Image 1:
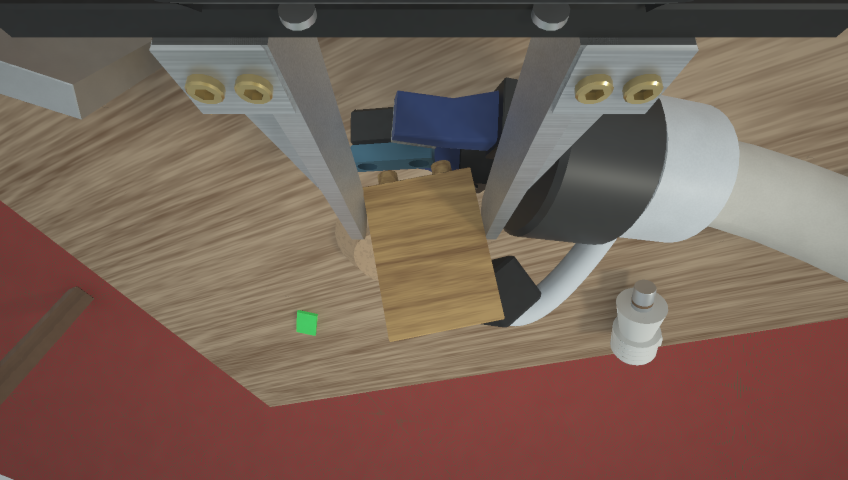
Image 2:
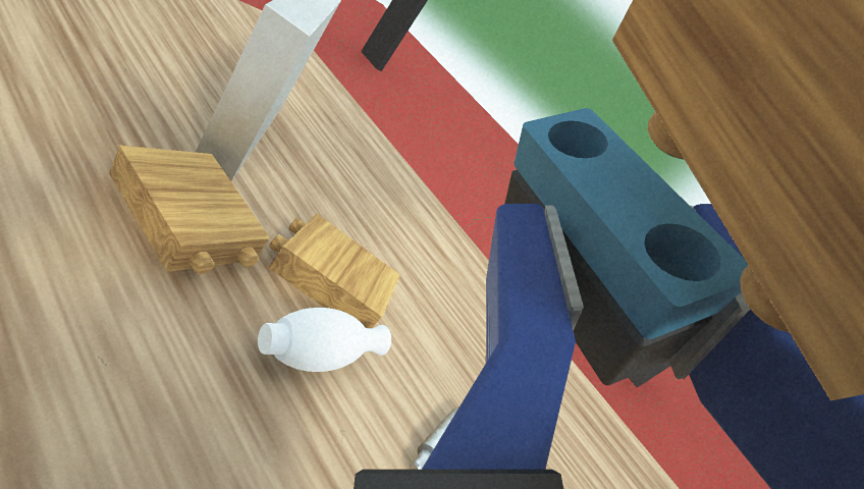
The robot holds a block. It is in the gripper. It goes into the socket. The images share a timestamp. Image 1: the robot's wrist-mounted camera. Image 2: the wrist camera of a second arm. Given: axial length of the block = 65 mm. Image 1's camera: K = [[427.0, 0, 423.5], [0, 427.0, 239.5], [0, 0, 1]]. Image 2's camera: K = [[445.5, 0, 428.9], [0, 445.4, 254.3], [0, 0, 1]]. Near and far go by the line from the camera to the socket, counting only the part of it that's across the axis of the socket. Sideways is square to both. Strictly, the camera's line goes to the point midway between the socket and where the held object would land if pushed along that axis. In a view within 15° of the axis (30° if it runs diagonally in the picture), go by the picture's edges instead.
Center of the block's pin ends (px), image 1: (413, 168)
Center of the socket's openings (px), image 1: (393, 165)
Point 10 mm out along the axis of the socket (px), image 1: (393, 188)
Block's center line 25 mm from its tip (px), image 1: (425, 227)
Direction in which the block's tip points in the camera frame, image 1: [-0.19, -0.96, 0.19]
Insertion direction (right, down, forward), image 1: [-0.01, -0.99, 0.17]
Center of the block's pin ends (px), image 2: (720, 210)
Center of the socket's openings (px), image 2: (624, 188)
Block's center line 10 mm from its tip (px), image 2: (791, 152)
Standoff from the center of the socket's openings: 4 mm
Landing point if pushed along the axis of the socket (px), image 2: (704, 231)
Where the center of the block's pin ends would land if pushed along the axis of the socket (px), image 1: (413, 159)

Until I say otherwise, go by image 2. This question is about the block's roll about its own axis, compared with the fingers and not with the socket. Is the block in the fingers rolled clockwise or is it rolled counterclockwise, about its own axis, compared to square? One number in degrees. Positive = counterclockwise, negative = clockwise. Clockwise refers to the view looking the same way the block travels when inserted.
0.1

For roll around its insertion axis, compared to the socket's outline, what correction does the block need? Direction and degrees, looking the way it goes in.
Counterclockwise 8.1°

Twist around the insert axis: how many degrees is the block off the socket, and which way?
8.1°, clockwise

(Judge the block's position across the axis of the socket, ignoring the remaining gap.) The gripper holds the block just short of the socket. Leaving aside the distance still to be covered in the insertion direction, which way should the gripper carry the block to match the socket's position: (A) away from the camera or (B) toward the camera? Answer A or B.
A

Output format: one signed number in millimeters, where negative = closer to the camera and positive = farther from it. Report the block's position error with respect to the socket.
-1

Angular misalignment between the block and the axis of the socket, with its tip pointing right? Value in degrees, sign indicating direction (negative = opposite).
-9.1

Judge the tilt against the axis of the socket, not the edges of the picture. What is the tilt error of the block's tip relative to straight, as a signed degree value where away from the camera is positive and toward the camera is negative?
+5.2°

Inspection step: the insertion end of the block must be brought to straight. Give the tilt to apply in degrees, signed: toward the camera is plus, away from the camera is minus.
5.2°

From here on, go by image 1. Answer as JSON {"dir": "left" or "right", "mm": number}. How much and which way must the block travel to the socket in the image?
{"dir": "left", "mm": 8}
